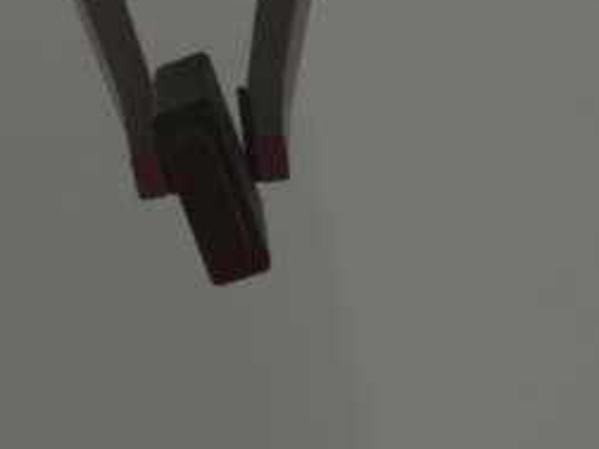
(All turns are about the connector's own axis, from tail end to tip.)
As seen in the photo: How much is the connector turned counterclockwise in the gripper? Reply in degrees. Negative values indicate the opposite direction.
11

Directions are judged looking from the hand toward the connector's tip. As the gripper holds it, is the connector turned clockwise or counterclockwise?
Clockwise

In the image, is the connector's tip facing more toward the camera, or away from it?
Toward
